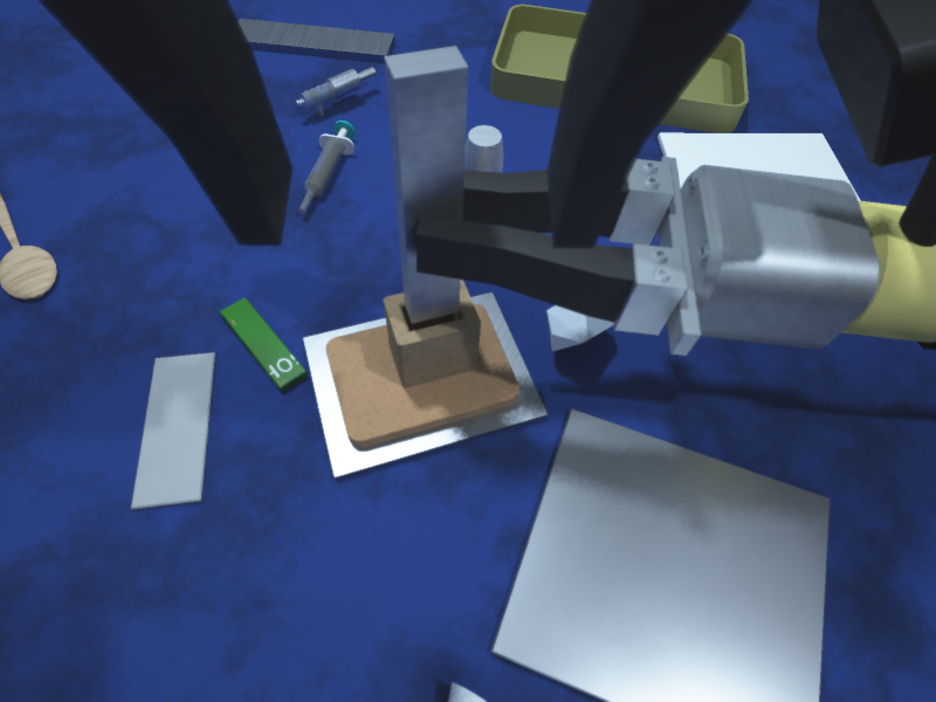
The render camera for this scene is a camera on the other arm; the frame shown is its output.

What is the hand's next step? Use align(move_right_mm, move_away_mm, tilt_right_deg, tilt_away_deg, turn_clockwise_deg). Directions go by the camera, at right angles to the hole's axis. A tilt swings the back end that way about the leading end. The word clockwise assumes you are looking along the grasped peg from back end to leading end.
align(-0.1, 0.5, 0, 0, 0)
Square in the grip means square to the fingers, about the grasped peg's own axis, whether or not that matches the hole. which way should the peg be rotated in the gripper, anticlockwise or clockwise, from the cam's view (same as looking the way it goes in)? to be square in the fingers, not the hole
clockwise
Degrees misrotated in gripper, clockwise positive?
-23°
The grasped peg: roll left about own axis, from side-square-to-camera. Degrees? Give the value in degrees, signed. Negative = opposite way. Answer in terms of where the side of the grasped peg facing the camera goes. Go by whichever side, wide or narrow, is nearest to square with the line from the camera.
-16
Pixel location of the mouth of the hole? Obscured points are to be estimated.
(431,311)
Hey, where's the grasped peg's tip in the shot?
(431,308)
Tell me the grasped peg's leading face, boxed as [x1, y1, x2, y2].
[404, 292, 459, 323]
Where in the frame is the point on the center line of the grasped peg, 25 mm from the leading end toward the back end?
(430,269)
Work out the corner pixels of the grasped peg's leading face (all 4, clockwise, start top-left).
(404,304), (451,292), (459,312), (411,323)
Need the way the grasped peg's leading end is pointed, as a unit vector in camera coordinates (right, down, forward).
[-0.03, 0.56, 0.83]
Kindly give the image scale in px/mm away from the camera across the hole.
1.8
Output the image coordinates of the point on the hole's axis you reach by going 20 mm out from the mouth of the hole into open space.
(431,281)
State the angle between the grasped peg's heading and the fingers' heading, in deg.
92°
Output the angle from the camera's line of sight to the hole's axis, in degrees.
37°
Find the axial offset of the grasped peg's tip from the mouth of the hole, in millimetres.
2.9 mm
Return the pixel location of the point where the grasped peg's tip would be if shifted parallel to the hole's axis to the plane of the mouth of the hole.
(431,312)
